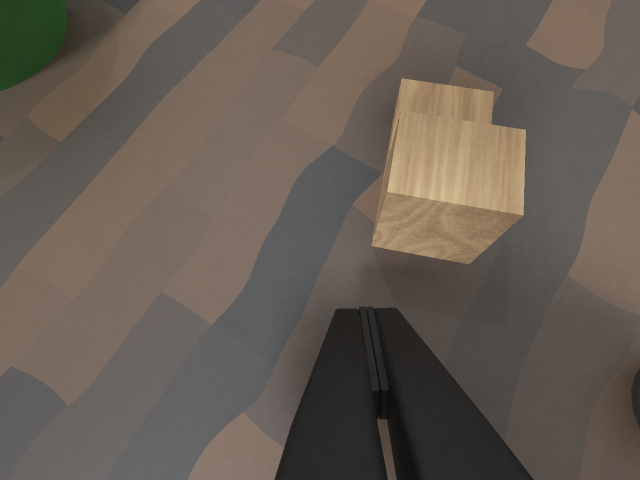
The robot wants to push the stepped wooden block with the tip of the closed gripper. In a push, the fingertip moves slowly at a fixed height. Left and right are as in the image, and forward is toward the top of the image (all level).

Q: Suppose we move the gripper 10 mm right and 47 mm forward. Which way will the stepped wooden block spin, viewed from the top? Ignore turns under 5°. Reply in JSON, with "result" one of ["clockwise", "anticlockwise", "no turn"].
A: {"result": "clockwise"}

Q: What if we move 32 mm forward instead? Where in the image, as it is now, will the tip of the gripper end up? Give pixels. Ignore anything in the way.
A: [361, 228]

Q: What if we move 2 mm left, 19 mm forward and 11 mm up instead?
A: [358, 251]
